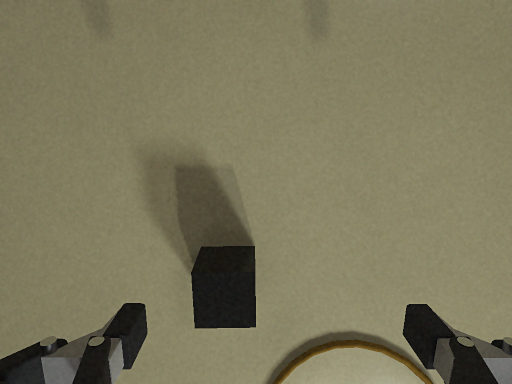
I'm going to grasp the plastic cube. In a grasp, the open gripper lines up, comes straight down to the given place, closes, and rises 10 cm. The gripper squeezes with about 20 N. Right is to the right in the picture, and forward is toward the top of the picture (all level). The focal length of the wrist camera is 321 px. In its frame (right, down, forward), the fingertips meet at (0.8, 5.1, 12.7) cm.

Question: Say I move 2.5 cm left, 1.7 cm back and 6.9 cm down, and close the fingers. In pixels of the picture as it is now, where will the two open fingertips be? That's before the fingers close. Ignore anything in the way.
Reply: (145, 272) and (310, 273)

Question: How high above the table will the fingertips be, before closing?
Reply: 1.1 cm

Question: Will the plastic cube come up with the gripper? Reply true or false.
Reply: true

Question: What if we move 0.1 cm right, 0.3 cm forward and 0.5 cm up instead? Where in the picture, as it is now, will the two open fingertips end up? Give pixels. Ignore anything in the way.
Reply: (144, 320) and (413, 321)

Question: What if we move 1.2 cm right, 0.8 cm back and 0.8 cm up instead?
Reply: (173, 351) and (442, 351)

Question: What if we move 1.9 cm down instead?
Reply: (160, 293) and (384, 293)
